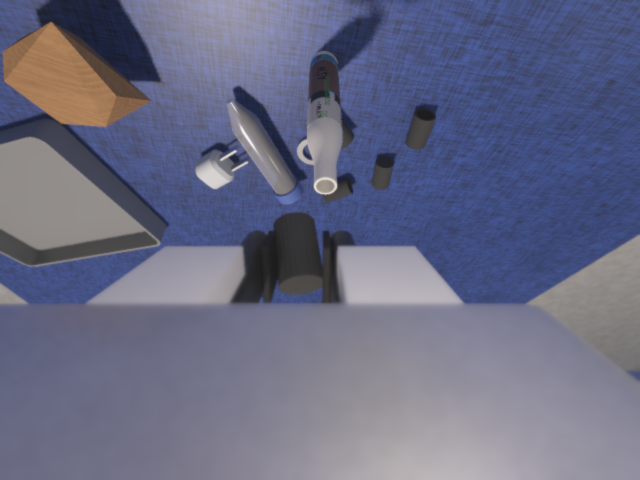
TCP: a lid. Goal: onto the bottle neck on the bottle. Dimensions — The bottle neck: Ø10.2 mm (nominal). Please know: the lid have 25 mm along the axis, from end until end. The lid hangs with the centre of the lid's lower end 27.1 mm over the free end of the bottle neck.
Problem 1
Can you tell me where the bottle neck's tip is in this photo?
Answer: (325, 186)
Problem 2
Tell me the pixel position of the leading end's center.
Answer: (294, 224)
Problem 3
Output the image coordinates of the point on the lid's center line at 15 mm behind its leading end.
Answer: (298, 260)
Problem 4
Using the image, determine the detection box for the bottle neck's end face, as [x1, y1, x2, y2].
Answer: [313, 177, 336, 194]
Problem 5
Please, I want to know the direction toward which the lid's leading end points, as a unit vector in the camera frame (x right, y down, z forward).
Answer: [-0.15, -0.84, 0.52]
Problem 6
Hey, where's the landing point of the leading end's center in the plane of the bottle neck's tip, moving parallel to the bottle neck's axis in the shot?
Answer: (297, 174)
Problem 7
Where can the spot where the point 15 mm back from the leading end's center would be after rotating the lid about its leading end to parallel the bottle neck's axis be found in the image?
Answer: (292, 258)
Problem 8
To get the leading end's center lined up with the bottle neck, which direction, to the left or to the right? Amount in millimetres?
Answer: Right, 12.2 mm
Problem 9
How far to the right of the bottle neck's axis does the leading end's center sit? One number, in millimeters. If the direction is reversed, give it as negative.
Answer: -12.2
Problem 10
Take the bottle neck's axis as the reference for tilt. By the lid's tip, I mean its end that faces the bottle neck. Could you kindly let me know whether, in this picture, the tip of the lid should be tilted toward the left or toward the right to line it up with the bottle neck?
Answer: The tip should be tilted toward the right.
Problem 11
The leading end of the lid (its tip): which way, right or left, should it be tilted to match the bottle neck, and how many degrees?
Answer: Right, 9°
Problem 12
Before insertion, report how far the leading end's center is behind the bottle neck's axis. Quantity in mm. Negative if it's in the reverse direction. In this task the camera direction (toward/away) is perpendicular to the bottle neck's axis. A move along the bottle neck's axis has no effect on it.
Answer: -6.5
